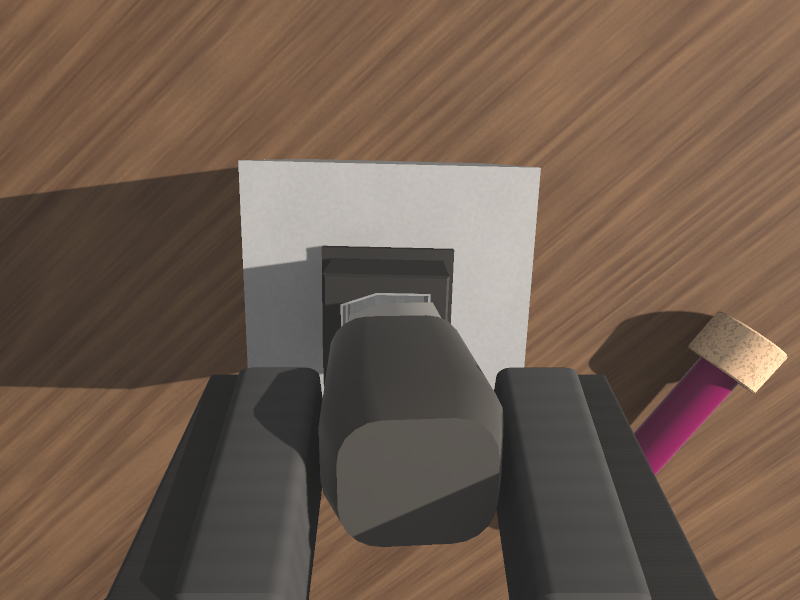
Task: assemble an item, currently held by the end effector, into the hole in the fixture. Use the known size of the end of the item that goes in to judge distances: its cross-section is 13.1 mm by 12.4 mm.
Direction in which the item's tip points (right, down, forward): [-0.07, -0.23, 0.97]
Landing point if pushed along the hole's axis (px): (391, 333)

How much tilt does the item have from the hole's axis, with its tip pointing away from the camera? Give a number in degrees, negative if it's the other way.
+1

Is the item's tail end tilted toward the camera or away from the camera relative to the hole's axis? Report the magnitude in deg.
1° toward
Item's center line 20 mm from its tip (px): (400, 388)

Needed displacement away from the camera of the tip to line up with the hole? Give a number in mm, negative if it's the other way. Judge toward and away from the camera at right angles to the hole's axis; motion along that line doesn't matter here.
0

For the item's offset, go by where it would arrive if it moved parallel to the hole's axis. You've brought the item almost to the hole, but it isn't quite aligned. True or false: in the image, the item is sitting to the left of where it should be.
False
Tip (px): (390, 340)
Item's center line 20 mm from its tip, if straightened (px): (388, 391)
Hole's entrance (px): (384, 333)

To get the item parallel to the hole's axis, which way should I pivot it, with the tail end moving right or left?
Left
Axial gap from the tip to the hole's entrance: 4 mm
